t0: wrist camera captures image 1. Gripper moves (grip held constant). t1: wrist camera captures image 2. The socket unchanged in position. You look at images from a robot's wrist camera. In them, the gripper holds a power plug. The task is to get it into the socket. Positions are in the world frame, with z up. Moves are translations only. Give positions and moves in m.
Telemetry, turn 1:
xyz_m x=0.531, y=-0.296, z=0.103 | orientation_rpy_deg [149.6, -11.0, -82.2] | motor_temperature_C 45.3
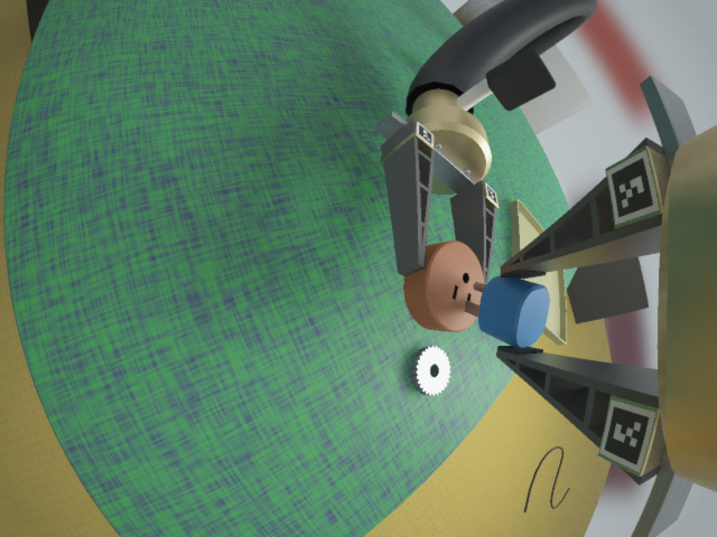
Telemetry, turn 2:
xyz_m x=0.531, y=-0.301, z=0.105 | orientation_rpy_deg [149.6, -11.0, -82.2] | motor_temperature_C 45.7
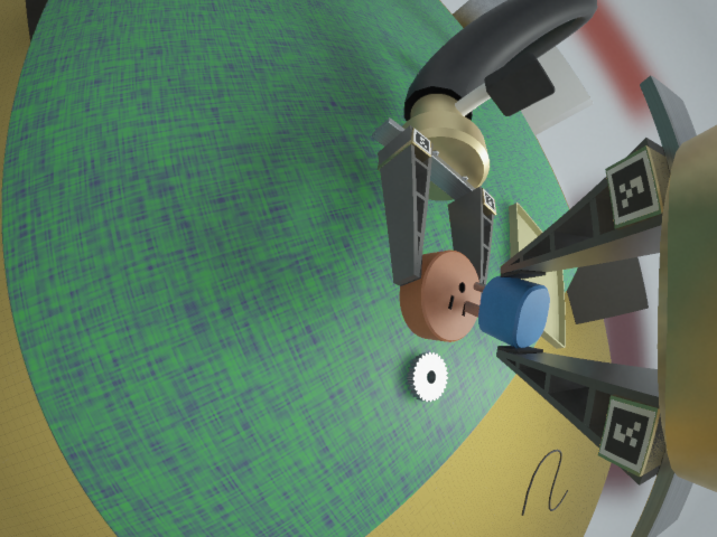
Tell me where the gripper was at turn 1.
x=0.531, y=-0.296, z=0.103

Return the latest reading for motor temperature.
45.7 C
